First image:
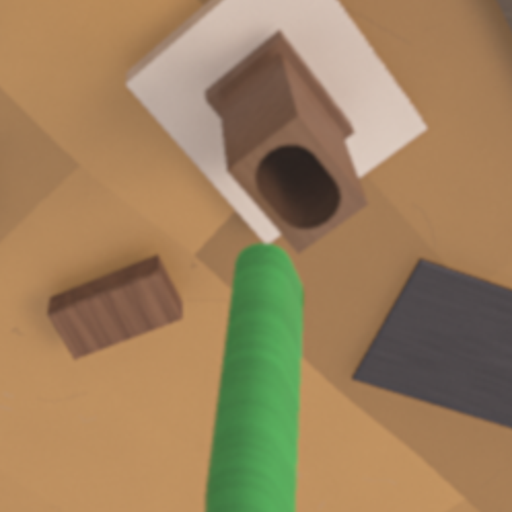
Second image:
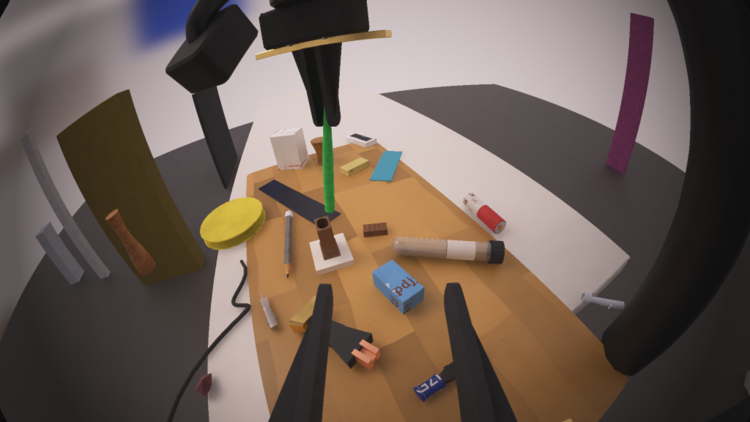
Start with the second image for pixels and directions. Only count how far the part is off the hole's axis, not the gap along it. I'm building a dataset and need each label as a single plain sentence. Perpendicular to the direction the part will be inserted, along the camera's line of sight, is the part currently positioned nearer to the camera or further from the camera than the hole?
It is positioned further from the camera.
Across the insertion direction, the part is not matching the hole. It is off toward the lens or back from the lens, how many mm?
Back from the lens, 6 mm.
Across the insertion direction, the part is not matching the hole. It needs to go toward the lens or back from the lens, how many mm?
Toward the lens, 6 mm.
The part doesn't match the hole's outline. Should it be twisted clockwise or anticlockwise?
anticlockwise
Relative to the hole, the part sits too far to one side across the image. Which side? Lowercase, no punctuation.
right
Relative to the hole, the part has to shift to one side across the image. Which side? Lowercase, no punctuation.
left
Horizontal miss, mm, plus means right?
11 mm
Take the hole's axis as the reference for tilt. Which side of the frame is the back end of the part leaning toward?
Right
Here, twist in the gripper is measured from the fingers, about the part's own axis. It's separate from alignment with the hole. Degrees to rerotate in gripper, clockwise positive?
+26°
